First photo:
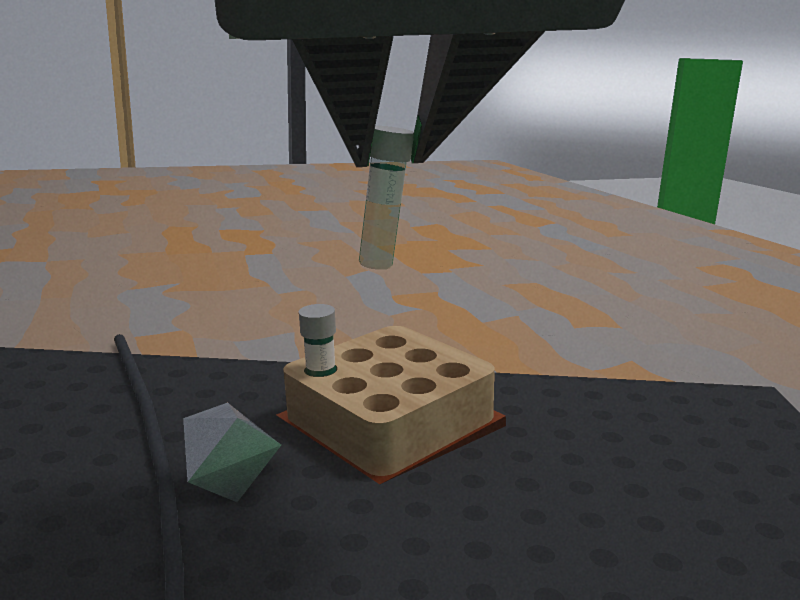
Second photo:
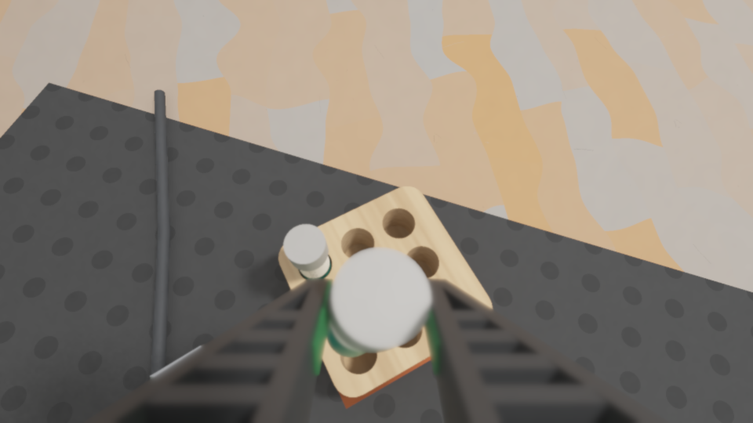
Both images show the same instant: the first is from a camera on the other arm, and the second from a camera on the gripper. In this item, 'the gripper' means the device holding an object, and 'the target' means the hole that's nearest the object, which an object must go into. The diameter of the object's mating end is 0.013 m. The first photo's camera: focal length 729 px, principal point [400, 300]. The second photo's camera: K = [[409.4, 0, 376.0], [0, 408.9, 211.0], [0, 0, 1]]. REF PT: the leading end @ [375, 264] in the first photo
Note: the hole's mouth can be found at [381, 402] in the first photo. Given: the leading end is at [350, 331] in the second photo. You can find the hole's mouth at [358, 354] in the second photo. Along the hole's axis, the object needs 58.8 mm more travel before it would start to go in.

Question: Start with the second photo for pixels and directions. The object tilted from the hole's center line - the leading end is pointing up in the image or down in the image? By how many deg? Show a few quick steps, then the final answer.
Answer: Leading end at [350, 331]
50 mm back along its center line: [381, 296]
If it were straight, that would be at [331, 291]
The difference has a component of 4.7 px down in the image
At about 6.35 px/mm, that's 4.7 / 6.35 = 0.7 mm
Its back end leans asin(0.7 / 50) = 1° that way, so its leading end points up in the image
Final answer: Up, 1°
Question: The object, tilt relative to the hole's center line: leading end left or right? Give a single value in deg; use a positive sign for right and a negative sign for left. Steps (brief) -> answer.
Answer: Leading end at [350, 331]
50 mm back along its center line: [381, 296]
If it were straight, that would be at [331, 291]
The difference has a component of 49.7 px right
At about 6.37 px/mm, that's 49.7 / 6.37 = 7.8 mm
Its back end leans asin(7.8 / 50) = 9° that way, so its leading end points left
Final answer: -9
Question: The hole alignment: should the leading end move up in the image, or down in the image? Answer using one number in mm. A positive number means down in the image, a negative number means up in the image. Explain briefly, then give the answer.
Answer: Leading end at [350, 331], hole at [358, 354]
Gap along the axis ≈ 58.8 mm
Pushed straight in, it lands at [358, 350]
Its miss has a component of 3.7 px up in the image
Scale that way ≈ 2.64 px/mm
Offset = 3.7 / 2.64 = 1.4 mm
Final answer: 1.4
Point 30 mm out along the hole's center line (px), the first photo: [378, 335]
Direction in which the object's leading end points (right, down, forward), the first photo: [-0.13, 0.93, 0.34]
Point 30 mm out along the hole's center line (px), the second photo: [355, 347]
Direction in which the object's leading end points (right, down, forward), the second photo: [-0.16, 0.38, 0.91]
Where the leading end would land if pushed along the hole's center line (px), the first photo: [380, 401]
